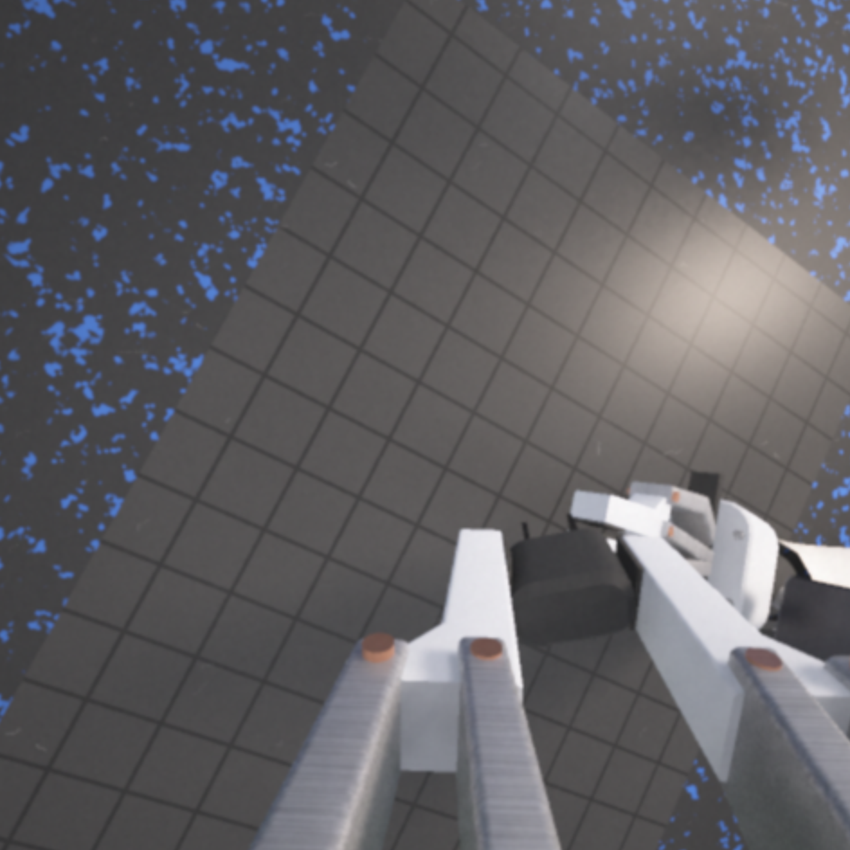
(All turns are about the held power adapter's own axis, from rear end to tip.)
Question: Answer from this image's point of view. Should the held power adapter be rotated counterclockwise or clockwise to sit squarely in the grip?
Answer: Clockwise
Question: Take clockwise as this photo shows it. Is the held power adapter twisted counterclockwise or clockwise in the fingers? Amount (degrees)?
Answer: 15° counterclockwise
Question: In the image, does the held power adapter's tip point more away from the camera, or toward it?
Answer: Away
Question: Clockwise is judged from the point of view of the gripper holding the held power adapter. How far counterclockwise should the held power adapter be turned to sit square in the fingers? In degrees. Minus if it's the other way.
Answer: -15
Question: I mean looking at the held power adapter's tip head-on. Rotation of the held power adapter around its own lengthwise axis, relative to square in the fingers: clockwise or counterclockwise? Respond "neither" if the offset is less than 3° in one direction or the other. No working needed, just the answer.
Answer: Clockwise
